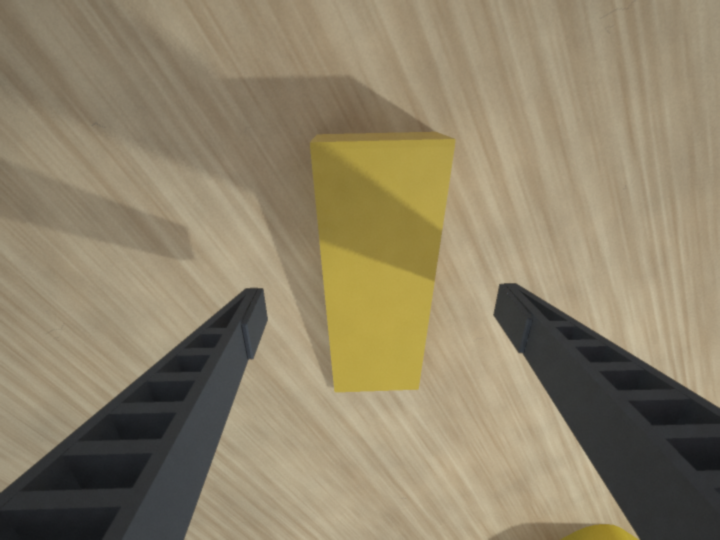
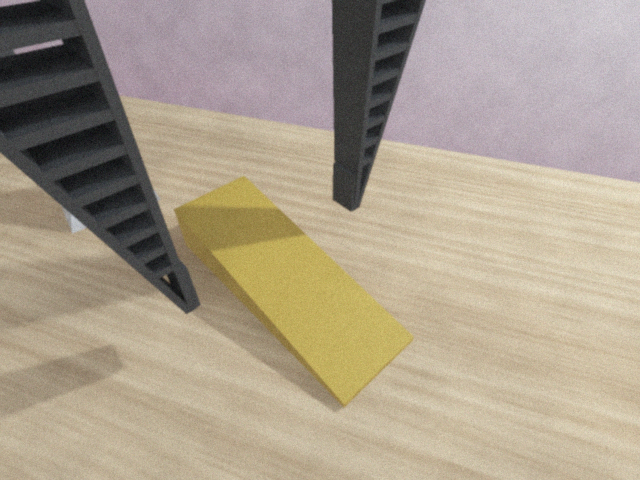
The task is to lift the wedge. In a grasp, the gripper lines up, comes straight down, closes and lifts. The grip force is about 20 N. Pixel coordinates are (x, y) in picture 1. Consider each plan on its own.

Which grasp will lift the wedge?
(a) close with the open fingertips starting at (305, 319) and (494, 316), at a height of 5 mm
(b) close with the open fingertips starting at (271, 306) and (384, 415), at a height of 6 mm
(a)

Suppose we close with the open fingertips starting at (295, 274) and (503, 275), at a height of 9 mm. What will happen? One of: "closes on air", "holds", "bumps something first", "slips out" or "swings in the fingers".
holds

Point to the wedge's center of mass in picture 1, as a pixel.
(378, 257)

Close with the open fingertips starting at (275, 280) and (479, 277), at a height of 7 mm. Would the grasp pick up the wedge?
Yes.

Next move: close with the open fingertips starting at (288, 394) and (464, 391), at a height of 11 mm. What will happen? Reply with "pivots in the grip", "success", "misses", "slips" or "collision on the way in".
misses

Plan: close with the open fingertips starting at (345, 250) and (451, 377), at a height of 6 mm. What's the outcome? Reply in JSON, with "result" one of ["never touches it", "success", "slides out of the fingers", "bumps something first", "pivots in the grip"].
{"result": "bumps something first"}
